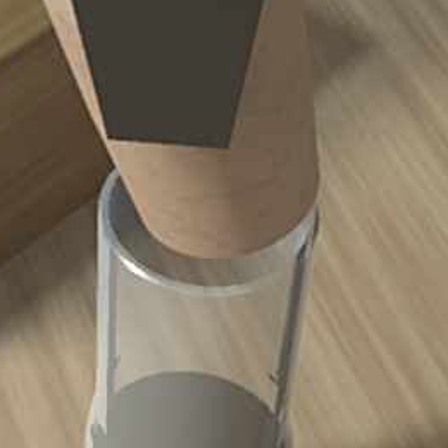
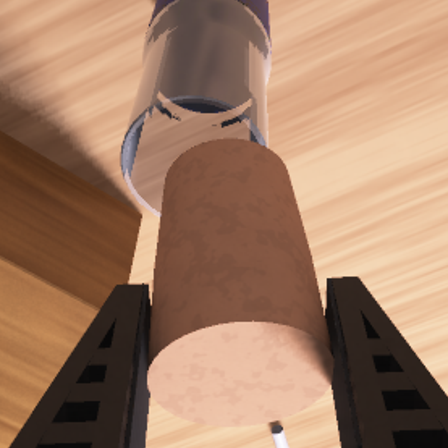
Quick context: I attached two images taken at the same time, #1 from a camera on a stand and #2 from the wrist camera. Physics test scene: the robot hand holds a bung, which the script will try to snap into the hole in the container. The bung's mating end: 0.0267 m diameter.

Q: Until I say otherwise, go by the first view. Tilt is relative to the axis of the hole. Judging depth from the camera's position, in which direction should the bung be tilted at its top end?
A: Away from the camera's position
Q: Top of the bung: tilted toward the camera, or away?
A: Toward
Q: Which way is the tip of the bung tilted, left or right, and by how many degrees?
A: Right, 13 degrees
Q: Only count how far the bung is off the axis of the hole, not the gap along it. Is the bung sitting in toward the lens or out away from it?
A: in
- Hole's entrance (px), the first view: (208, 209)
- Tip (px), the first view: (227, 185)
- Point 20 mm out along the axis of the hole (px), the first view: (217, 103)
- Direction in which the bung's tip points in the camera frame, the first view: [0.29, 0.66, 0.69]
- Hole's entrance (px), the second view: (194, 164)
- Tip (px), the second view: (227, 186)
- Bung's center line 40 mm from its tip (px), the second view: (241, 368)
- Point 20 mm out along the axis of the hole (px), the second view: (188, 219)
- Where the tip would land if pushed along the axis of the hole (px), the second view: (228, 154)
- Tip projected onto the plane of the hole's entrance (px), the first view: (221, 248)
